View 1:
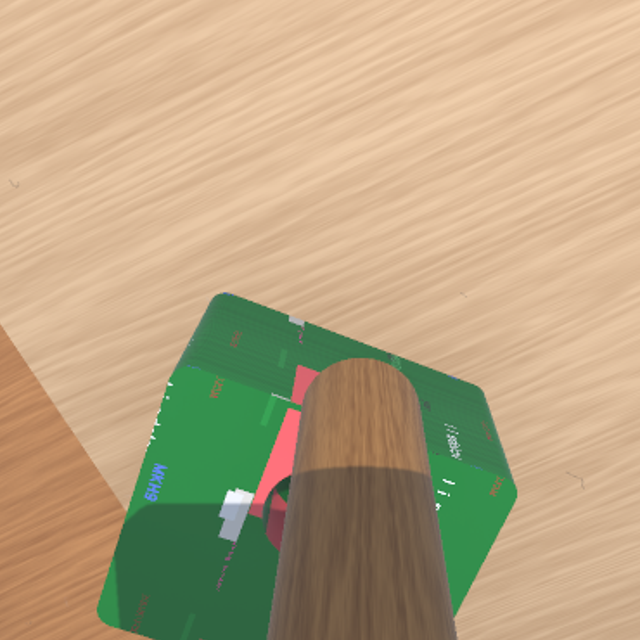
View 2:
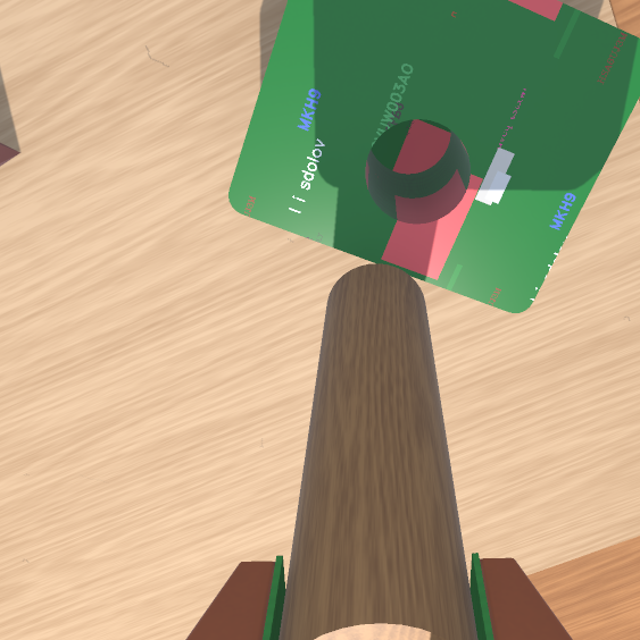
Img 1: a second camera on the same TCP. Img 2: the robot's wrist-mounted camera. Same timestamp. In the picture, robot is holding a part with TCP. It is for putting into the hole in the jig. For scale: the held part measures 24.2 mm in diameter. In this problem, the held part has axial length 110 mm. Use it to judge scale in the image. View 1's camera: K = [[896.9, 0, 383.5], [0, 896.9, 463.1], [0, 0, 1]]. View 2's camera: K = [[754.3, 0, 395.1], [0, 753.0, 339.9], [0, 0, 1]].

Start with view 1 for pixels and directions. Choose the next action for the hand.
Move the part 8 mm left and 31 mm away from the camera. Then push it straight in.
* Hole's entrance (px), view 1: (317, 518)
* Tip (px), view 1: (360, 414)
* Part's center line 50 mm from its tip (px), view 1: (361, 541)
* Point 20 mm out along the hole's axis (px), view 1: (313, 565)
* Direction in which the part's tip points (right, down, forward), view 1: [-0.03, -0.44, 0.90]
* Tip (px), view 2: (376, 310)
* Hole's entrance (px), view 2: (418, 173)
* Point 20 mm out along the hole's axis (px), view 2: (422, 195)
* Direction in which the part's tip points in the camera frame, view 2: [-0.03, -0.44, 0.90]
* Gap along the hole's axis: 12 mm
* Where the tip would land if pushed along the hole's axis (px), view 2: (376, 292)
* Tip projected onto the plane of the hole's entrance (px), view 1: (360, 393)
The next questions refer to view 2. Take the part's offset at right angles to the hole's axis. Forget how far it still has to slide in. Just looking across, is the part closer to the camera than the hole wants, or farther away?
farther away
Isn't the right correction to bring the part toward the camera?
Yes
